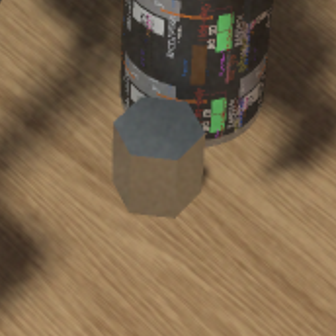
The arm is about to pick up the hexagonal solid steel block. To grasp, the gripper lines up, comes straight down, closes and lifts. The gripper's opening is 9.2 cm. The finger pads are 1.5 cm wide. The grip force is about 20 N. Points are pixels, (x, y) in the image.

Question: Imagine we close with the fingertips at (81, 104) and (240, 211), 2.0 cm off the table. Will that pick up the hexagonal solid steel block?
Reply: Yes
